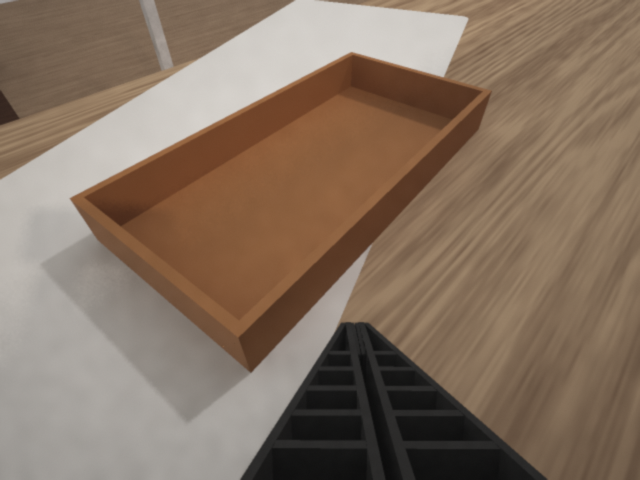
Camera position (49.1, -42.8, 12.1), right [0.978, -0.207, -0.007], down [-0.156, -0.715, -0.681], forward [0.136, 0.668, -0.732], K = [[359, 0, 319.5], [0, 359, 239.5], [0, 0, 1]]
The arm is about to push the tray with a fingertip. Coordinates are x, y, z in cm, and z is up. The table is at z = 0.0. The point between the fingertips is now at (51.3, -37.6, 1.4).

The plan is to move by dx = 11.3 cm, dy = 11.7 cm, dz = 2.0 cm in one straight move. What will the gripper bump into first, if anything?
Nothing

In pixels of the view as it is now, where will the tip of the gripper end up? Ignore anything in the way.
(499, 88)

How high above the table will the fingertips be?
3.4 cm

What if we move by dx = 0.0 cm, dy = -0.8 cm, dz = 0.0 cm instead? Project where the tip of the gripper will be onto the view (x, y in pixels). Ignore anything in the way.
(361, 366)

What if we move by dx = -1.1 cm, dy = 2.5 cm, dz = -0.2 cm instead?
(306, 290)
